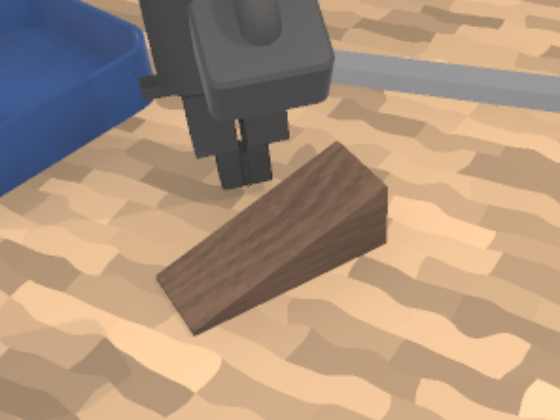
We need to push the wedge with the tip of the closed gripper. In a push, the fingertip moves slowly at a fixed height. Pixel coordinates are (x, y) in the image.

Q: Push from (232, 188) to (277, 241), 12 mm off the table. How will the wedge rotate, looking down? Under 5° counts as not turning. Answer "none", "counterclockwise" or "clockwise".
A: counterclockwise
